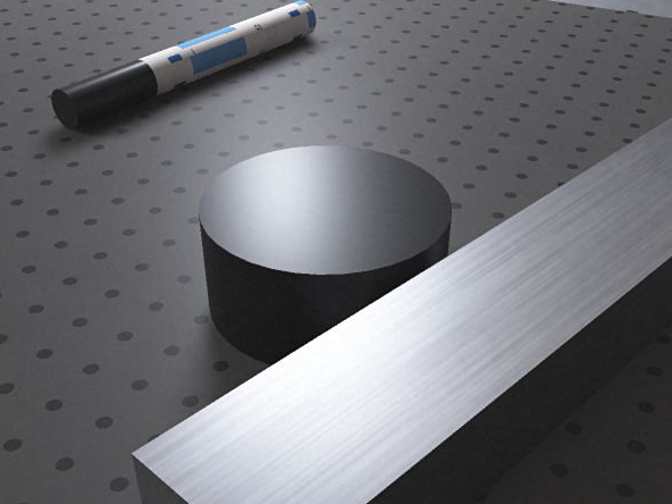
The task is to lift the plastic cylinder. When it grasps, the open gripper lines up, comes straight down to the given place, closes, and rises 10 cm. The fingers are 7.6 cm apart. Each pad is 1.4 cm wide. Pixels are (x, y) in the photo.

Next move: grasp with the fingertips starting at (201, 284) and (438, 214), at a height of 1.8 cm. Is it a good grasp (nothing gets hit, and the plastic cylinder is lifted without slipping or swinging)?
Yes.
